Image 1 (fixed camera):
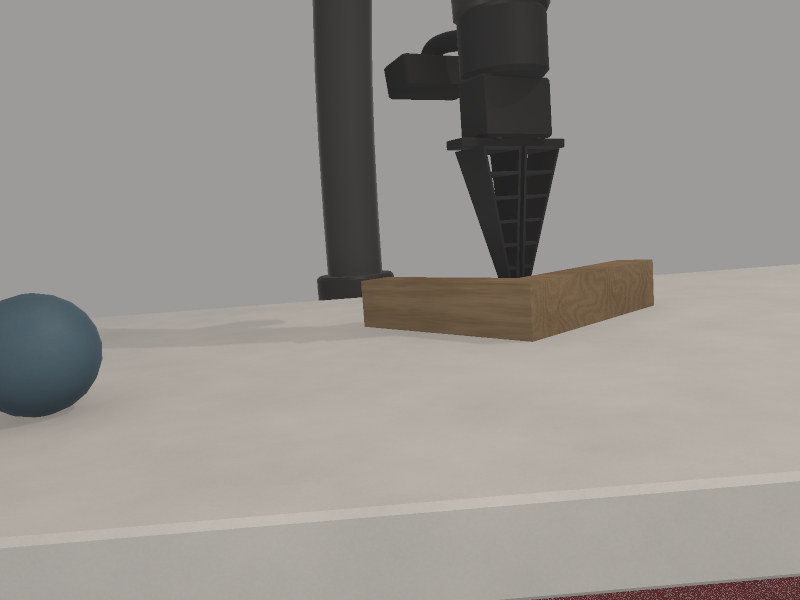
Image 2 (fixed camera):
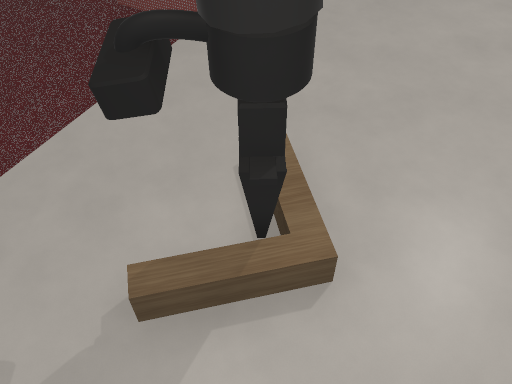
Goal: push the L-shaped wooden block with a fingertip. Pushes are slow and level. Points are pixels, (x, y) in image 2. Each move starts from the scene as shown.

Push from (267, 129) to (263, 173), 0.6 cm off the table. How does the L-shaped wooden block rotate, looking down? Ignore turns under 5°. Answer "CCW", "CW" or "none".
none

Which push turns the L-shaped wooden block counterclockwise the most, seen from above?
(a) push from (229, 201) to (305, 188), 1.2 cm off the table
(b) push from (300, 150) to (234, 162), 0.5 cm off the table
(b)

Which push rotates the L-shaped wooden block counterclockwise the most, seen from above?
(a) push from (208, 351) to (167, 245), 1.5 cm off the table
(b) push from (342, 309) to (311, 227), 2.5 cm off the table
(b)

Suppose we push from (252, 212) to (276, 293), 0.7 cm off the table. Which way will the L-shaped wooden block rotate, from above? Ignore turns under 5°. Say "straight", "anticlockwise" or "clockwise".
straight

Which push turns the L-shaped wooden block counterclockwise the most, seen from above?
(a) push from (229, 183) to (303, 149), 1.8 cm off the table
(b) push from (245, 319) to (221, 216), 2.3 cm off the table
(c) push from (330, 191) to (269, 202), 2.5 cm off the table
(c)
